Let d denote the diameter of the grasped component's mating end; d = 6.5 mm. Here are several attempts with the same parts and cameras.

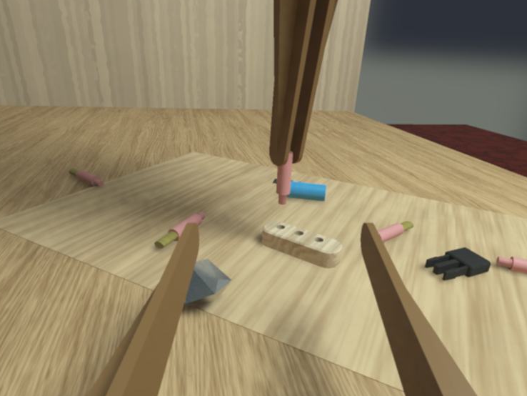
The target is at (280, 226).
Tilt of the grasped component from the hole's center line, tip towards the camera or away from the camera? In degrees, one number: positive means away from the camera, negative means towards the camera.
0
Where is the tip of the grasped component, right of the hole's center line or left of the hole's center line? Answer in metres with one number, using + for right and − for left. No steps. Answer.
0.000
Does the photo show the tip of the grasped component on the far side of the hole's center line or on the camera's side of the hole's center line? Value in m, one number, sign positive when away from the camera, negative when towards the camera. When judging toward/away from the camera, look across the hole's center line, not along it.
0.000
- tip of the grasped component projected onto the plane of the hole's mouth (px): (280, 226)

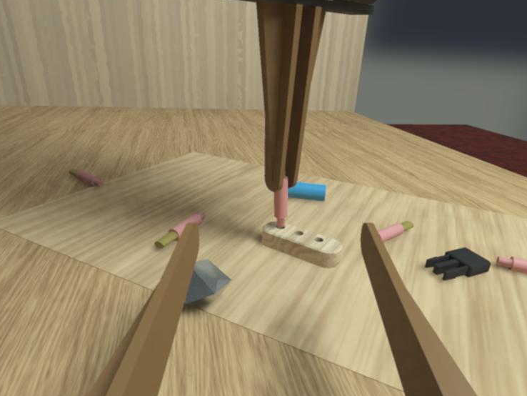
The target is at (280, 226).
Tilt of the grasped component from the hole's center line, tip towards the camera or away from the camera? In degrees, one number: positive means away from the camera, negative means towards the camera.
3
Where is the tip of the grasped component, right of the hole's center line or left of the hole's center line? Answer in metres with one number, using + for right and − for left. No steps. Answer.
0.000
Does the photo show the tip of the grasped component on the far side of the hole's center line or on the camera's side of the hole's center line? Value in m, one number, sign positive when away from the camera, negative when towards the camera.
0.000
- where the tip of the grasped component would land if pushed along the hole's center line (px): (280, 227)

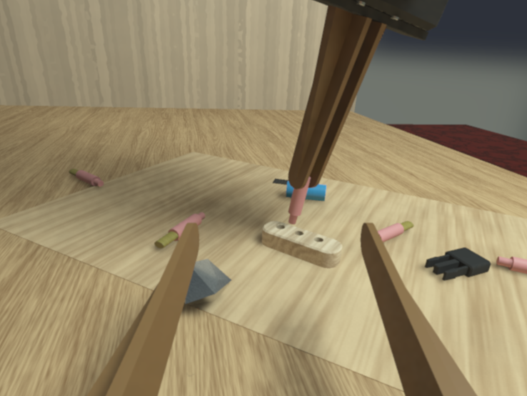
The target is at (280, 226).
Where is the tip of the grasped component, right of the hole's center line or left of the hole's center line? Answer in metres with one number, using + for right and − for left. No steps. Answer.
0.009
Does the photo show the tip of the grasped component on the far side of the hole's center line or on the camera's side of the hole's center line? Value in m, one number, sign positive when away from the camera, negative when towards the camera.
0.006
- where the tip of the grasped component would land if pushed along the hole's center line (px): (291, 224)

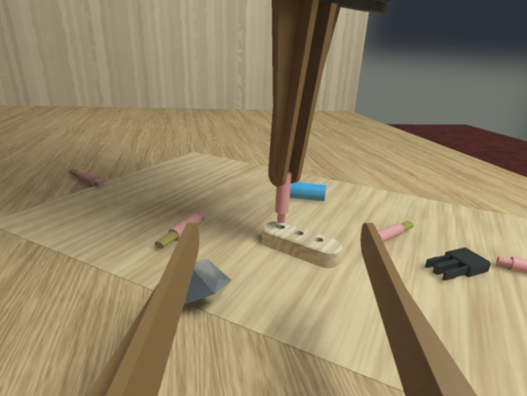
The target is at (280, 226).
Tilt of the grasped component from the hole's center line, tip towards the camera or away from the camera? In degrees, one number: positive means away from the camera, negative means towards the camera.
0
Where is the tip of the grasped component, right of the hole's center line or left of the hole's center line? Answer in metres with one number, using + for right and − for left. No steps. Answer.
0.000
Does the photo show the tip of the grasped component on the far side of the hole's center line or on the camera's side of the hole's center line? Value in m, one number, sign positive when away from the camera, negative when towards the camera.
0.000
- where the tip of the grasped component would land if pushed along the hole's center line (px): (280, 226)
